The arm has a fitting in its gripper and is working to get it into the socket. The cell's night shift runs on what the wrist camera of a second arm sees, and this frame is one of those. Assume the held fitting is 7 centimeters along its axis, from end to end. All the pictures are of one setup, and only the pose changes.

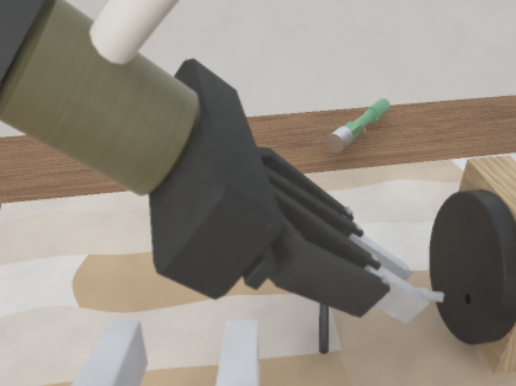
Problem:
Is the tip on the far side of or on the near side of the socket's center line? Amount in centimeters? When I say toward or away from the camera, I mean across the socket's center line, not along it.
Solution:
far side, 0.3 cm
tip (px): (442, 297)
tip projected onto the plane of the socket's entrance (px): (464, 294)
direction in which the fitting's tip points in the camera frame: [0.99, 0.11, -0.05]

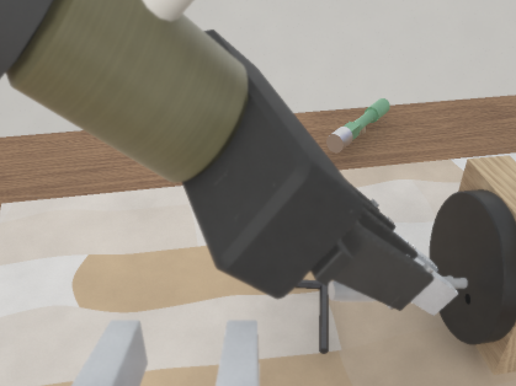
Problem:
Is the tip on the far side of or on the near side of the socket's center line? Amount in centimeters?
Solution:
near side, 0.7 cm
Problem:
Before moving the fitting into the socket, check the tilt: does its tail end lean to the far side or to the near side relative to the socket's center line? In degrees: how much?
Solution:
near side, 6.0°
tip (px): (464, 283)
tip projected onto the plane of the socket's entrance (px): (472, 282)
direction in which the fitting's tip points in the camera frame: [0.96, -0.08, 0.27]

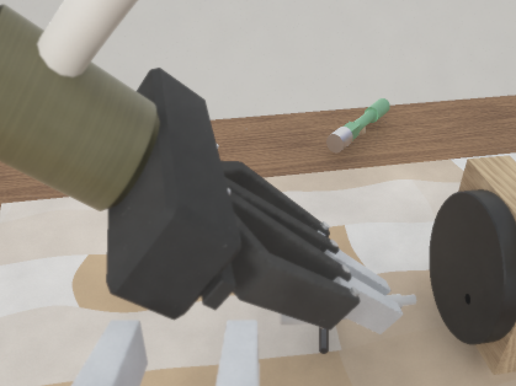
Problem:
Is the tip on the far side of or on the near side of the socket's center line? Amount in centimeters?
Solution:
far side, 0.5 cm
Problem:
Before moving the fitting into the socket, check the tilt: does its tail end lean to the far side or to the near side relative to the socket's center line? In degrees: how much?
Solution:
near side, 0.8°
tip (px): (414, 299)
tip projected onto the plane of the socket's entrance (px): (462, 293)
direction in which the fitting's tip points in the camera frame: [0.97, -0.13, 0.19]

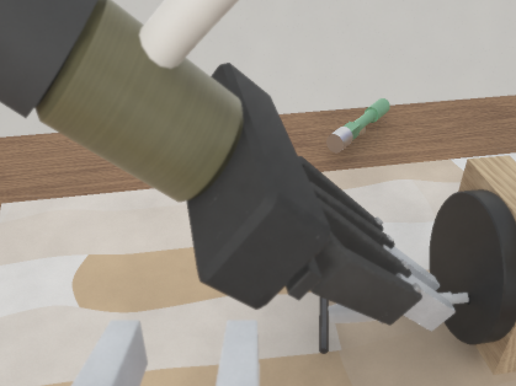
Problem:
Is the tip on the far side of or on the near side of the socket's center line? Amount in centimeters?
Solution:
near side, 0.1 cm
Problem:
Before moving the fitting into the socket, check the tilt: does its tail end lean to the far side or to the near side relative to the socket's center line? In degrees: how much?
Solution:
far side, 18.1°
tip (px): (467, 297)
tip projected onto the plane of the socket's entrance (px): (469, 297)
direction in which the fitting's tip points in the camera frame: [0.98, -0.12, -0.14]
